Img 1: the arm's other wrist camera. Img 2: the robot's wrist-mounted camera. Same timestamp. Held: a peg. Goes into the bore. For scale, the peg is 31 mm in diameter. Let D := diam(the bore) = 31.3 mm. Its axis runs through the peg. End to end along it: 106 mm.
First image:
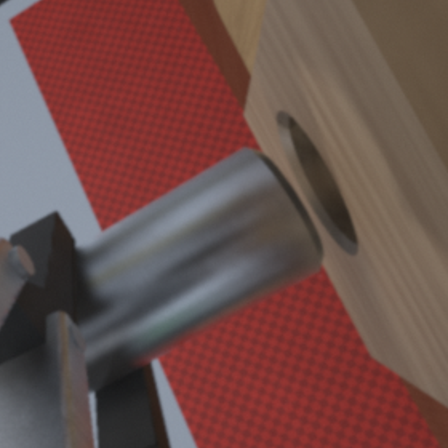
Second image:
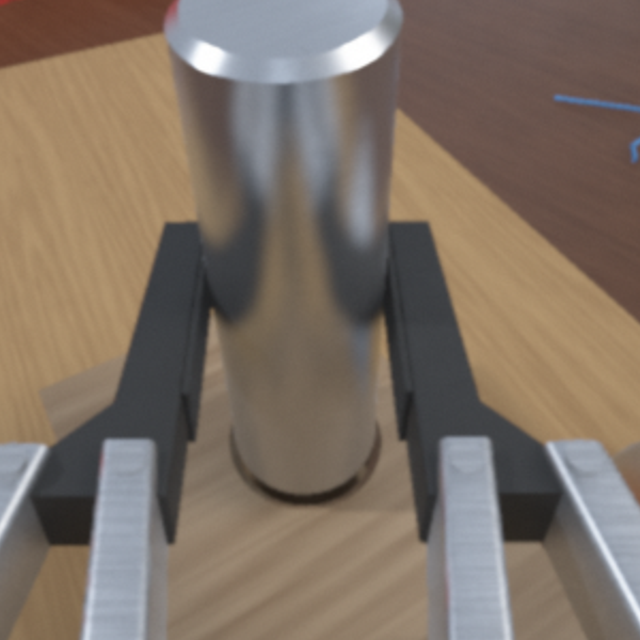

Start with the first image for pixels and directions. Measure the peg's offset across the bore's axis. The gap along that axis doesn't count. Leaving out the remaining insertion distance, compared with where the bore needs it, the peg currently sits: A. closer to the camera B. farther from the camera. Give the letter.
A
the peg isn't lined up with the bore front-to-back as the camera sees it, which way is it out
forward, toward the camera
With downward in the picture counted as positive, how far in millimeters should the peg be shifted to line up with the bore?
-1.5 mm
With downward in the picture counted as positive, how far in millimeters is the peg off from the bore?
+1.5 mm
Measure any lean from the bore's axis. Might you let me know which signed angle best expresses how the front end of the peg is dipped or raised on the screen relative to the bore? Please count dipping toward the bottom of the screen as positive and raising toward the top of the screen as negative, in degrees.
-4°
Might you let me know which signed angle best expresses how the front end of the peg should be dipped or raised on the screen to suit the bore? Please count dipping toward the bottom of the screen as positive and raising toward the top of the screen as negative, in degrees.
+4°
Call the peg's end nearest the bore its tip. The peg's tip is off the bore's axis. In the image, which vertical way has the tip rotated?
Up
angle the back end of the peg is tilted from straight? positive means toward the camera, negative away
+3°
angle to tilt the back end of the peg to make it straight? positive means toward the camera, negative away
-3°
